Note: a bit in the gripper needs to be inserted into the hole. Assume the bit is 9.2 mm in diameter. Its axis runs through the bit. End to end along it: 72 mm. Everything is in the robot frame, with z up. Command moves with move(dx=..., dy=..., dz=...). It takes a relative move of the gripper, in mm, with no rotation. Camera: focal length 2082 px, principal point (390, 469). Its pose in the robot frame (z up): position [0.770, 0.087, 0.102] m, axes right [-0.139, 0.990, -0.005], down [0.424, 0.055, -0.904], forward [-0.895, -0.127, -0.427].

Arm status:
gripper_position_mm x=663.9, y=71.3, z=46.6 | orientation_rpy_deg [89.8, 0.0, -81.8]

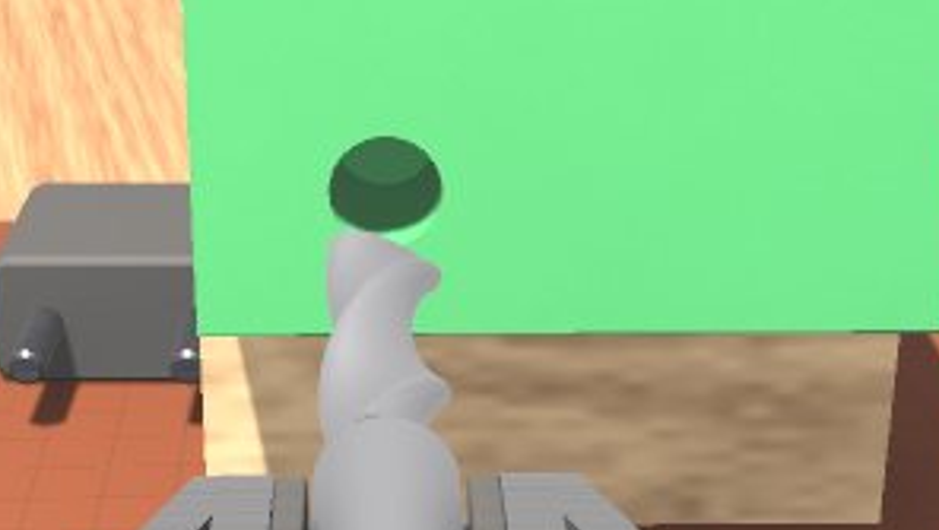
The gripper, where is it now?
x=663.9, y=71.3, z=46.6
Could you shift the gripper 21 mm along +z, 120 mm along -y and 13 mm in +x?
move(dx=13.0, dy=-120.0, dz=21.0)
